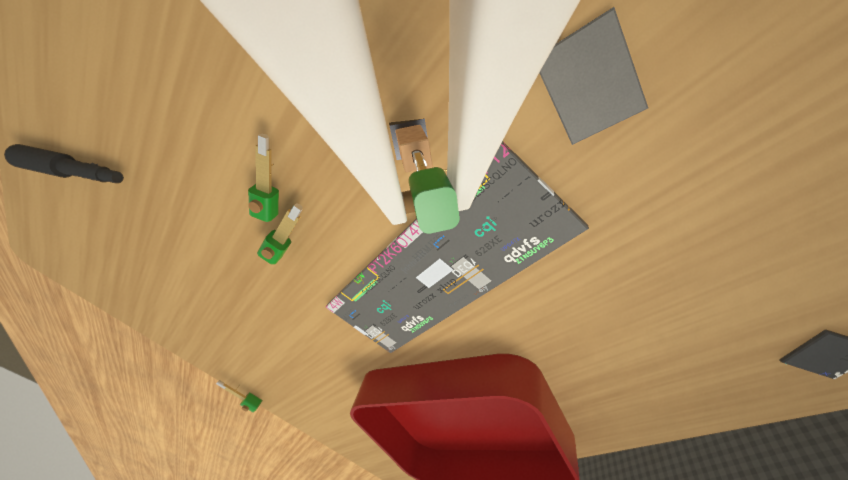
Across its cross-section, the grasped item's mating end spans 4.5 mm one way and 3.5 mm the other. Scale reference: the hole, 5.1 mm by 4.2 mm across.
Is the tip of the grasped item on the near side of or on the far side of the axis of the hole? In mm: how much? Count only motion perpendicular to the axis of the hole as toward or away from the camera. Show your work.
Leading end at [416, 156], hole at [416, 156]
Gap along the axis ≈ 0.3 mm
Pushed straight in, it lands at [416, 156]
Its miss has a component of 0.0 px to the near side
Scale that way ≈ 2.67 px/mm
Offset = 0.0 / 2.67 = 0.0 mm
Final answer: 0.0 mm
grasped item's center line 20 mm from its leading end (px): [424, 177]
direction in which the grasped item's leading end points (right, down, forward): [-0.13, -0.54, 0.83]
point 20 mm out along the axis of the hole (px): [424, 176]
